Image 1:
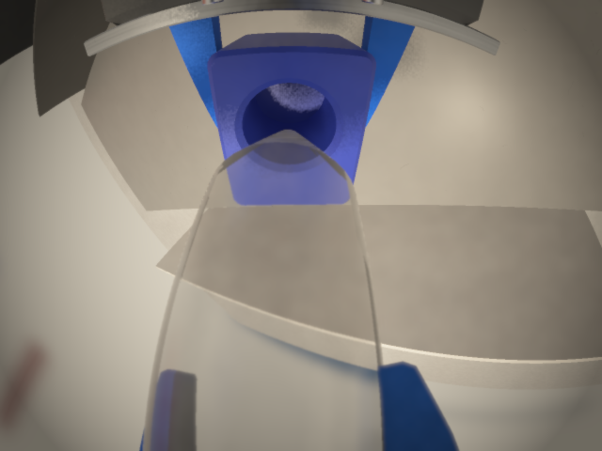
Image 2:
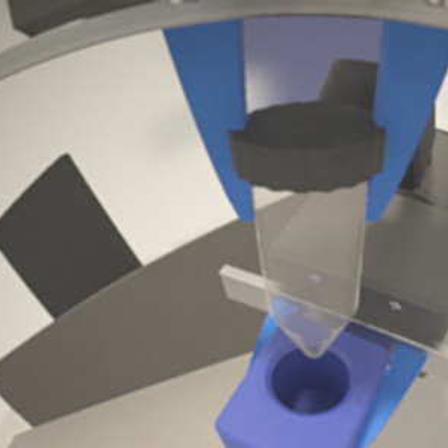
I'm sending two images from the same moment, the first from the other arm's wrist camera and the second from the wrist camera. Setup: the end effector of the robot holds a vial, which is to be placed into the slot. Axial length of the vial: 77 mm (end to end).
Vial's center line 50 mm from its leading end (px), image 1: (269, 362)
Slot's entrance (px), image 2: (310, 375)

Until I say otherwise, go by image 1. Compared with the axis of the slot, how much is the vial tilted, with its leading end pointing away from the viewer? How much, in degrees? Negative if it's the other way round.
1.2

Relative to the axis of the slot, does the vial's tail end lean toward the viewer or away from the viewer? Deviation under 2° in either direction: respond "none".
none
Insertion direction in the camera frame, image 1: [-0.03, -0.77, 0.63]
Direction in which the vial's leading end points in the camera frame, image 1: [0.01, -0.76, 0.65]
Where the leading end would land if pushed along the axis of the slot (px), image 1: (288, 120)

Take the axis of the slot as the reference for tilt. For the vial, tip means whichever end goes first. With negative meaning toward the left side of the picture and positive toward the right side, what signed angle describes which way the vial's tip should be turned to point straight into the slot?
-2.5°

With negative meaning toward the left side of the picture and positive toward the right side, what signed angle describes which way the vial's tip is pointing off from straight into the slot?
+2.5°
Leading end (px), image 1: (288, 141)
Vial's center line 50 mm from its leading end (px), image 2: (310, 225)

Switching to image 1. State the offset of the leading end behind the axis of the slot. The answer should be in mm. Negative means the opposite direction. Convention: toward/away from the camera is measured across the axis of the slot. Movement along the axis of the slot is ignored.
-3
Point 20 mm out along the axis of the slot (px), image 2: (310, 342)
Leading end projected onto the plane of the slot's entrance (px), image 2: (313, 369)
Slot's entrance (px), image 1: (289, 130)
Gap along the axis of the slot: 12 mm
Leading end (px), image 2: (314, 350)
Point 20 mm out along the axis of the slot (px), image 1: (288, 169)
